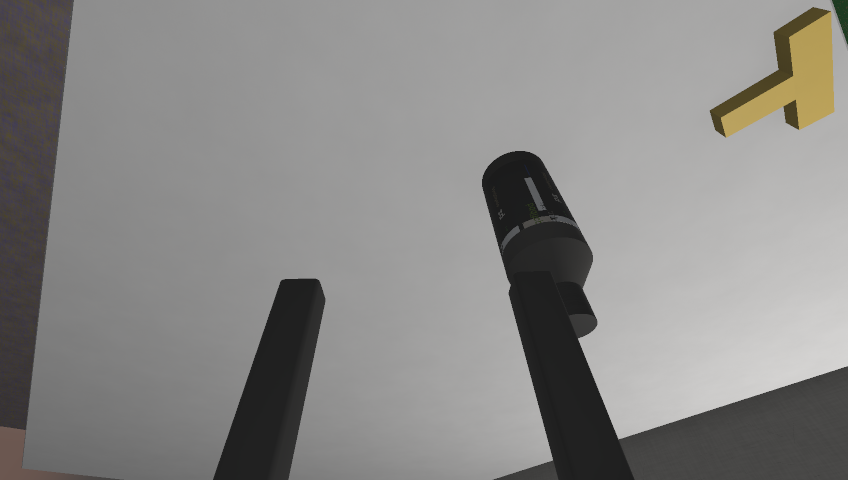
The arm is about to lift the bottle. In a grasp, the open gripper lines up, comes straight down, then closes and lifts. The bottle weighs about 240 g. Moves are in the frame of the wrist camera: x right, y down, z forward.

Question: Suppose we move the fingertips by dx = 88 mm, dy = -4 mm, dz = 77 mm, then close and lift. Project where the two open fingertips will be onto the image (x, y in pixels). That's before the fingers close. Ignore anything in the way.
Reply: (512, 264) and (627, 260)

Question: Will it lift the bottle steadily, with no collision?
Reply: No

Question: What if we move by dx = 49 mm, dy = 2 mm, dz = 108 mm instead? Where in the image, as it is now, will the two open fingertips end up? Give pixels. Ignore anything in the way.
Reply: (442, 269) and (543, 266)

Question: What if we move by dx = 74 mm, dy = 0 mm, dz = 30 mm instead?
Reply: (509, 280) and (659, 275)

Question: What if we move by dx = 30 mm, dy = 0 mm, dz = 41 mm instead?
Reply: (411, 277) and (552, 273)

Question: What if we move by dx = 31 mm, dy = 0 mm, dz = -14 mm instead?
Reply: (407, 296) and (616, 289)
